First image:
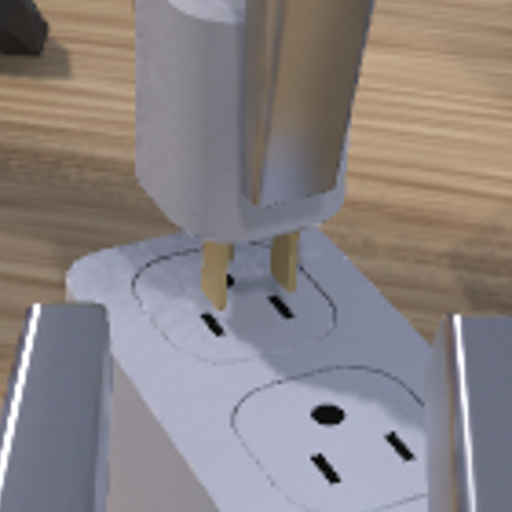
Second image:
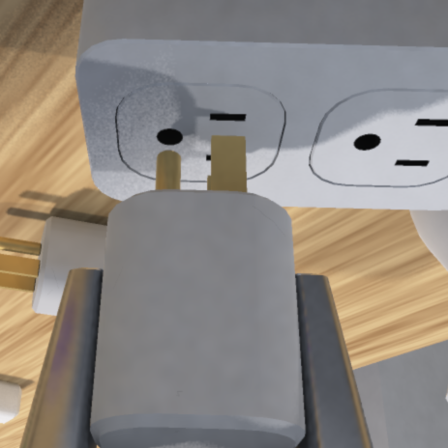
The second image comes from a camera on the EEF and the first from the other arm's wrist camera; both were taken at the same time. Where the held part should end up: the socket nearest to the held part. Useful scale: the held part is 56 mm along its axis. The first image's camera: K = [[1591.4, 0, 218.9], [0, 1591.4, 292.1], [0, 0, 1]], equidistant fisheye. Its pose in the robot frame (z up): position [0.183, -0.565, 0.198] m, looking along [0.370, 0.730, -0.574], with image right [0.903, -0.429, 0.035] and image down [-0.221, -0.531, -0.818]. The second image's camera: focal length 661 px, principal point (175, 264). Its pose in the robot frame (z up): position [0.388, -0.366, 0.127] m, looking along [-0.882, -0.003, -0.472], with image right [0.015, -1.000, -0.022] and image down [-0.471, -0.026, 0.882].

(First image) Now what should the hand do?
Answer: It's lined up and straight, so slide it straight in.
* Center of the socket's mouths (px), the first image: (233, 299)
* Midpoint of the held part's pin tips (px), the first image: (234, 276)
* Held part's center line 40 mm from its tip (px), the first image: (243, 62)
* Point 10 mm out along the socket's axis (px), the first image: (236, 249)
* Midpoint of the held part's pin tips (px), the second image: (199, 156)
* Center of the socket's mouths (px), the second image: (199, 137)
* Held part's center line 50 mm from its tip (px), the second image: (196, 408)
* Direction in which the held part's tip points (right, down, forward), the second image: [0.03, -0.88, 0.47]
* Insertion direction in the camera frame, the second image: [0.02, -0.88, 0.47]
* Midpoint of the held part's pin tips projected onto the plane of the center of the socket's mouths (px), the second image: (199, 137)
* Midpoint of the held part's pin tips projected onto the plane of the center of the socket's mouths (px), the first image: (233, 299)
